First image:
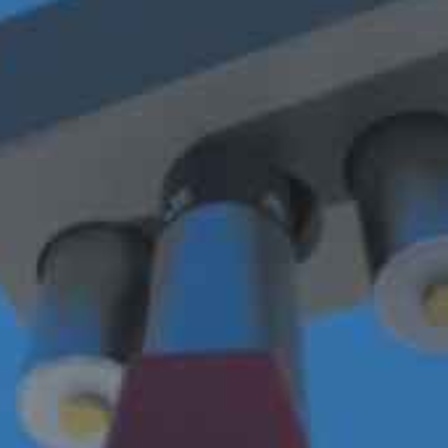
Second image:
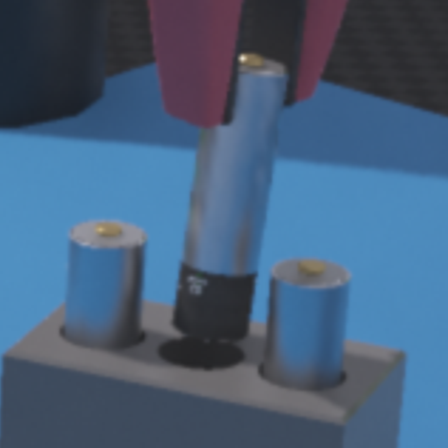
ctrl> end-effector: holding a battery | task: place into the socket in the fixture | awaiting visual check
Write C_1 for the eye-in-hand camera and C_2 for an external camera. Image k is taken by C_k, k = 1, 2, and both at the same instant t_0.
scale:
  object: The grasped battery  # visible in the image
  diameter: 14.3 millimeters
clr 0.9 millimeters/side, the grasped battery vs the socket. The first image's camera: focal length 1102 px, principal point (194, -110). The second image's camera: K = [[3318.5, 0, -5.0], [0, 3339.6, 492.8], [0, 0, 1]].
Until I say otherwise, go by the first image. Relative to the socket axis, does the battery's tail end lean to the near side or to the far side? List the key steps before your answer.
If it were straight, the battery would be seen about 38° from end-on
It's seen about 32° from end-on
Its tail end leans 38 - 32 = 6° to the near side, so its tip points to the far side
Answer: near side
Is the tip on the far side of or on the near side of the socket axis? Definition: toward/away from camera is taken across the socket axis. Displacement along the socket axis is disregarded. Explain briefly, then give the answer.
The first image: tip at (225, 194), socket at (255, 223)
The second image: tip at (209, 330), socket at (201, 353)
Let g be the gap along the axis, d the offset away from the first image's camera, and s the offset to the right in the first image
s ≈ -3.3 mm
In the first image it looks -3.2 mm out along the axis: 0.64 g + 0.77 d + 0.01 s = -3.2
In the second image it looks 4.3 mm out along the axis: 0.93 g - 0.28 d - 0.25 s = 4.3
Solving: g = 2.0 mm, d = -5.8 mm
Answer: near side
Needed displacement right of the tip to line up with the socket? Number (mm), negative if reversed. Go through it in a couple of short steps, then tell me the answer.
Tip at (225, 194), socket at (255, 223)
Gap along the axis ≈ 2.0 mm
Pushed straight in, it lands at (225, 183)
Its miss has a component of 28.7 px left
Scale that way ≈ 8.73 px/mm
Offset = 28.7 / 8.73 = 3.3 mm
Answer: 3.3
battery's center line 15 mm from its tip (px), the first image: (224, 278)
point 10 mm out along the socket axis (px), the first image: (257, 286)
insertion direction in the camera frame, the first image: [0.03, -0.39, 0.92]
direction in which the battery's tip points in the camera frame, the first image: [0.03, -0.29, 0.96]
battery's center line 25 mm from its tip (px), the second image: (229, 199)
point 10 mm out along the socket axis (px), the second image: (204, 301)
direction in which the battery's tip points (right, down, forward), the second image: [-0.12, 0.93, 0.34]
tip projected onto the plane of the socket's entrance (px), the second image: (208, 340)
